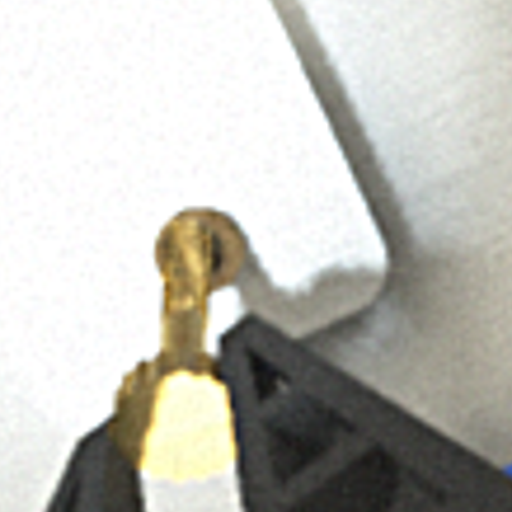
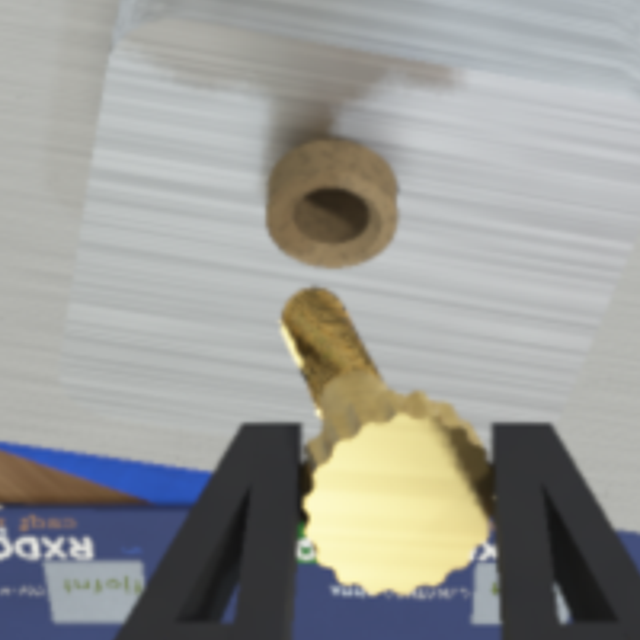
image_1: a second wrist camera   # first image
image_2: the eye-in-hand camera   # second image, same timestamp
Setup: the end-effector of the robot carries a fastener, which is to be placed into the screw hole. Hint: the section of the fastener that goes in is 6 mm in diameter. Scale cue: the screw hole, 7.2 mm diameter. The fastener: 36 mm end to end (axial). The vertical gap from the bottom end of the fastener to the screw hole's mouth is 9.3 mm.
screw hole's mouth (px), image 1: [196, 253]
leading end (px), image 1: [186, 238]
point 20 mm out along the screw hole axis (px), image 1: [182, 276]
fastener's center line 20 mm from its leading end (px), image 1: [183, 335]
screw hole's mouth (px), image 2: [331, 224]
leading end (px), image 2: [312, 316]
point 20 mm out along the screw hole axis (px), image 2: [326, 385]
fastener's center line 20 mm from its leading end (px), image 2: [357, 411]
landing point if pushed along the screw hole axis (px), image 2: [315, 245]
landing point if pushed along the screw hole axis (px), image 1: [192, 230]

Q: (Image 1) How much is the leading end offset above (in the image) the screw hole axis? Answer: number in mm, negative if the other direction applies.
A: 3

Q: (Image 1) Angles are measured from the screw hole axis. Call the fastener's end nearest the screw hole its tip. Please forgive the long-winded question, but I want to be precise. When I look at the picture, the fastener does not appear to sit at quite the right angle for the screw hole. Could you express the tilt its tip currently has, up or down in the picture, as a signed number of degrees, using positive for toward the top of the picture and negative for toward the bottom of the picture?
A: +26°

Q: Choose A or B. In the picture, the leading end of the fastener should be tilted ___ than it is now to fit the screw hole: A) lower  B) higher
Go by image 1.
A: A

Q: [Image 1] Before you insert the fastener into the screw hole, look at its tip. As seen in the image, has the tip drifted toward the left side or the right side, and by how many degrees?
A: The left side, 4 degrees

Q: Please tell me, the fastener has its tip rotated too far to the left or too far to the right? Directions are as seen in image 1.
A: Too far to the left.

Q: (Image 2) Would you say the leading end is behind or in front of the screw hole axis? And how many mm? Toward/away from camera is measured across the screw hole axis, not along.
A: 3 mm behind

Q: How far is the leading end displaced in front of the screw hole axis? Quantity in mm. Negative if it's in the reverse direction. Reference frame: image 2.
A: -3

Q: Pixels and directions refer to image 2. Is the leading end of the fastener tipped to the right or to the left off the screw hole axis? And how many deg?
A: 12° left

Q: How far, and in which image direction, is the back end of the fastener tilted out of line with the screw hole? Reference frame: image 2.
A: 12° to the right
